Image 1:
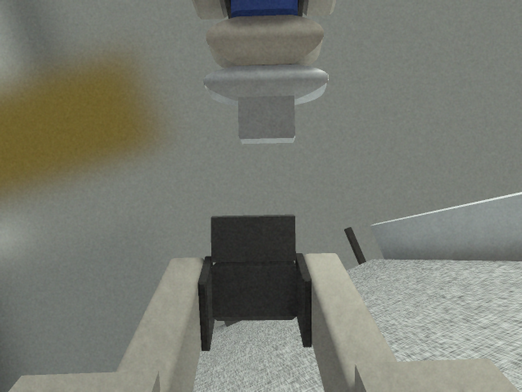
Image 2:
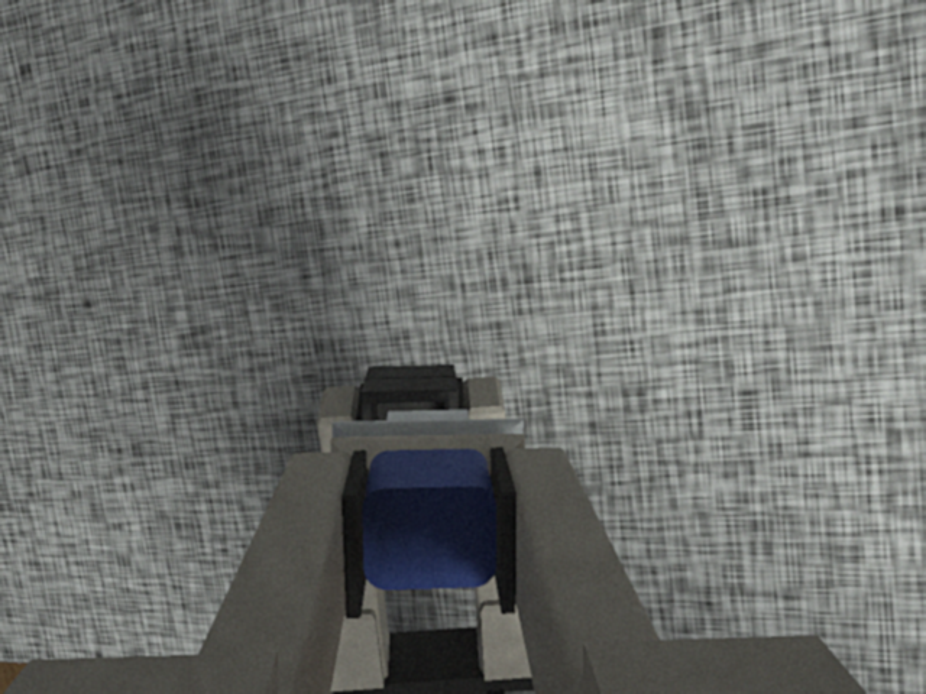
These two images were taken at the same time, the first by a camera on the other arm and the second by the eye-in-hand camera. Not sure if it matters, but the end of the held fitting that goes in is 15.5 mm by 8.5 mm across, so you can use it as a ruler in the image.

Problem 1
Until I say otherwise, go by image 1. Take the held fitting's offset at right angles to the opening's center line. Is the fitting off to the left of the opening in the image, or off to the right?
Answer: It's off to the right.

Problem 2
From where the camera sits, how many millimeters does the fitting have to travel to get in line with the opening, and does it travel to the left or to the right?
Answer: 4.1 mm, to the left

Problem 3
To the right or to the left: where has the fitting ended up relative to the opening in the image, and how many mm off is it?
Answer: To the right, 4.1 mm

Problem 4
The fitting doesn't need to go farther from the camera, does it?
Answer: No, it doesn't.
